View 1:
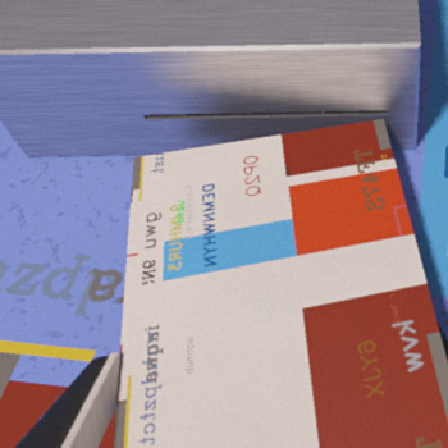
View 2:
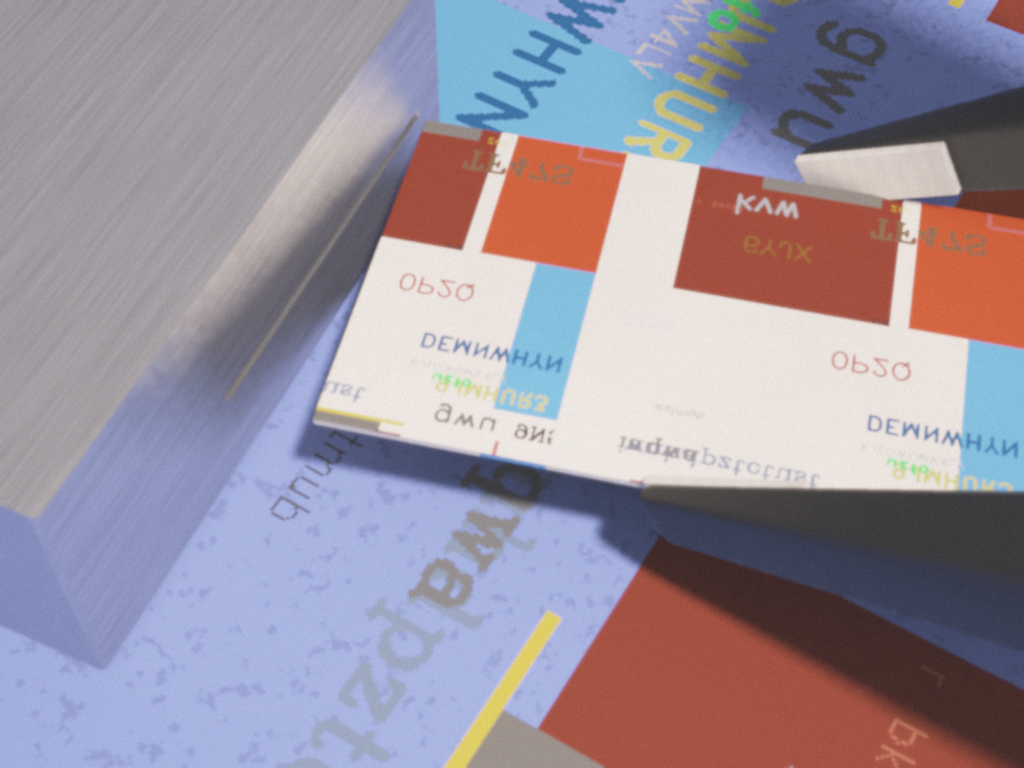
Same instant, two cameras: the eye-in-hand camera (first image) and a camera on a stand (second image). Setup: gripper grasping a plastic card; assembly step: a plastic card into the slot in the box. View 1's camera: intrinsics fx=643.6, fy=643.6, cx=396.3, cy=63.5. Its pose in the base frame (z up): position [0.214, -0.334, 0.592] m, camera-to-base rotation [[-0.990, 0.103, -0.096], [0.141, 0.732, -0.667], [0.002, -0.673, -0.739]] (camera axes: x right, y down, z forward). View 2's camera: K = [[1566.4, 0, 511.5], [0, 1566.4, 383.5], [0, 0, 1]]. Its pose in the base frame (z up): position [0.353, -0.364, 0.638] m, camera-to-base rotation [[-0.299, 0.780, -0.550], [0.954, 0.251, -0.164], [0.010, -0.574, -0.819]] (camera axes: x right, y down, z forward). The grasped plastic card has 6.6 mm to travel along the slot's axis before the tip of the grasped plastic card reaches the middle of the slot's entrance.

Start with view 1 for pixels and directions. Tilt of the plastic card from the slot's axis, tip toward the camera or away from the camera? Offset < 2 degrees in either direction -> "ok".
Away
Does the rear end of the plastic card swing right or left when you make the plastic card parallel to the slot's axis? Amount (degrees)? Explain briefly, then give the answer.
Tip at (262, 138)
50 mm back along its center line: (285, 374)
If it were straight, that would be at (228, 382)
The difference has a component of 55.6 px right
At about 6.06 px/mm, that's 55.6 / 6.06 = 9.2 mm
Its rear end leans asin(9.2 / 50) = 11° that way, so its tip points left
=> 11 degrees left
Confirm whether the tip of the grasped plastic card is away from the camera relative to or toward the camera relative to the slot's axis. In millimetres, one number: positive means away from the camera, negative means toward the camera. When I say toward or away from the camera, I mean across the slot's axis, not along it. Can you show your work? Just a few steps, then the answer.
View 1: tip at (262, 138), slot at (266, 115)
View 2: tip at (373, 260), slot at (329, 245)
Let g be the gap along the axis, d the offset away from view 1's camera, and s the offset to the right in view 1
s ≈ 0.0 mm
In view 1 it looks 5.1 mm out along the axis: 0.8 g + 0.61 d = 5.1
In view 2 it looks -0.1 mm across the axis (down is positive): 0.75 d - 0.66 s = -0.1
Solving: g = 6.5 mm, d = -0.1 mm
=> -0.1
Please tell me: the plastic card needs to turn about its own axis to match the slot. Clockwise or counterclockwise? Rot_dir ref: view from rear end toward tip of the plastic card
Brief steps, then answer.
Across its tip, its midline runs from (141, 157) to (377, 120)
Matched to the slot, that would run from (142, 159) to (377, 118)
So it's rolled about 2° clockwise
=> Counterclockwise
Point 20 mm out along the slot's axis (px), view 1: (255, 192)
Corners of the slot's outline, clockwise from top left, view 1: (145, 114), (384, 110), (384, 115), (148, 119)
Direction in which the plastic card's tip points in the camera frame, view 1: [-0.22, -0.71, 0.67]
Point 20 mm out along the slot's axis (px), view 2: (464, 294)
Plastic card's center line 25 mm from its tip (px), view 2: (556, 293)
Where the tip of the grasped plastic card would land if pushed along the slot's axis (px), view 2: (329, 244)
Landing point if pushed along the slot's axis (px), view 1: (266, 114)
